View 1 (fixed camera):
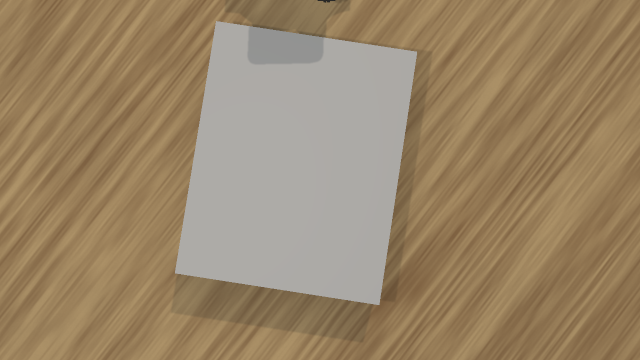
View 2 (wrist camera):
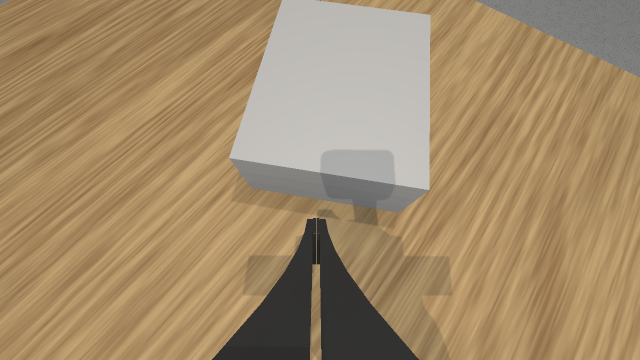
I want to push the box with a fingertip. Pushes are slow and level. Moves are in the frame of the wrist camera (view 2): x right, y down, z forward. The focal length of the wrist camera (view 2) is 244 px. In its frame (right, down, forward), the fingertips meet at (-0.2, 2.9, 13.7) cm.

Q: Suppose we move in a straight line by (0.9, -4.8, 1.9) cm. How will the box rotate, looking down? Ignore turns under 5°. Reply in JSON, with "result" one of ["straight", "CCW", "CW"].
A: {"result": "straight"}

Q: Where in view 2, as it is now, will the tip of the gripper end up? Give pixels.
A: (331, 149)

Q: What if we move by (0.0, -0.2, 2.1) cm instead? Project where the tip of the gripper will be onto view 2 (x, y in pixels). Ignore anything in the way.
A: (316, 221)

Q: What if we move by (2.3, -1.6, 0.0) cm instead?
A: (356, 203)
